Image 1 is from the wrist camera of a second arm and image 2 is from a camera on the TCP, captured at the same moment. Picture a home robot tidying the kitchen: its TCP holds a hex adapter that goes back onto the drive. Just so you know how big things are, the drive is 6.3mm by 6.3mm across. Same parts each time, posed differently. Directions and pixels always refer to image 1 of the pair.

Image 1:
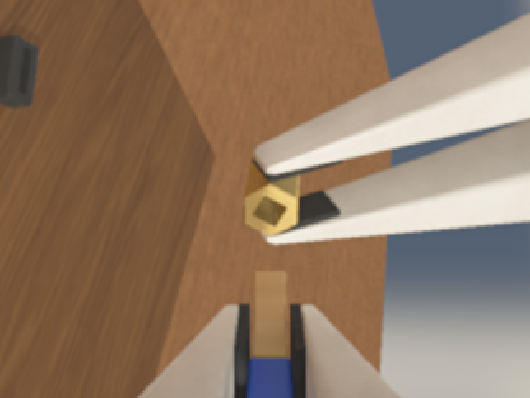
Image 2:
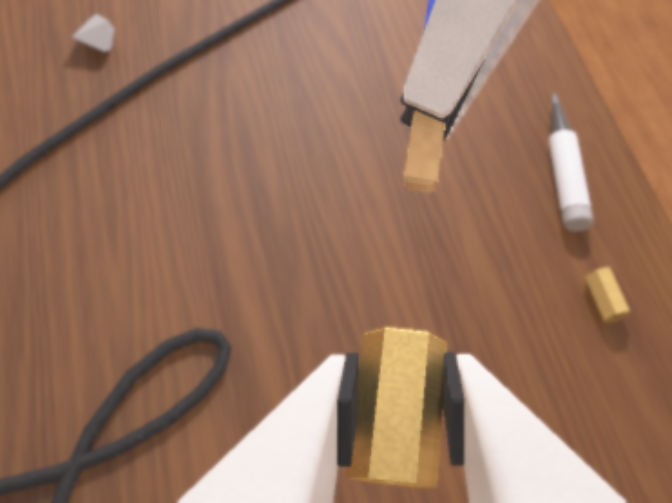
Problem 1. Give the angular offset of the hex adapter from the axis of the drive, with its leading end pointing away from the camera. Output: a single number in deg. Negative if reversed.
3

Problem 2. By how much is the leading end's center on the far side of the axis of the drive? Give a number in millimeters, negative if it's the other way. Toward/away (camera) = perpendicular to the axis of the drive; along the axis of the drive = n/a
-1.5

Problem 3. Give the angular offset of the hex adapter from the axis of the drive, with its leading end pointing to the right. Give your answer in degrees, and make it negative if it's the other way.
-4

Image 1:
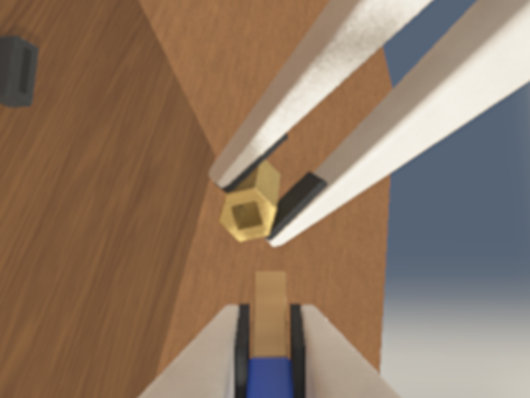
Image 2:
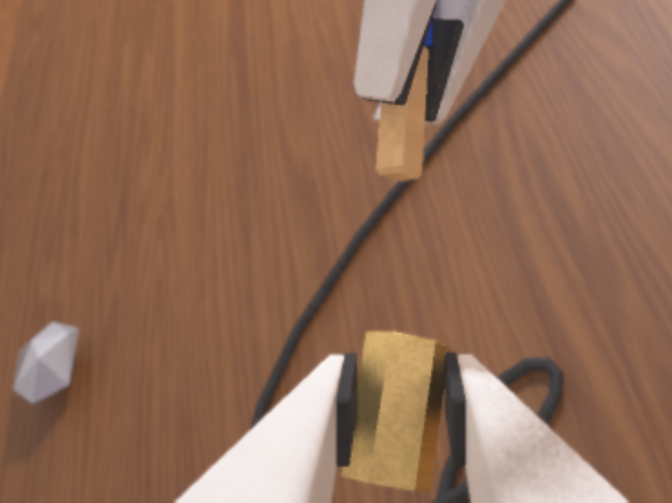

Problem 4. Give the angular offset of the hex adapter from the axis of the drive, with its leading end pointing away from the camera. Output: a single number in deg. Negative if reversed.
-4

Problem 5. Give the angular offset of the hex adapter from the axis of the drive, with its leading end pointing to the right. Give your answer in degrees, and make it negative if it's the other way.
-4
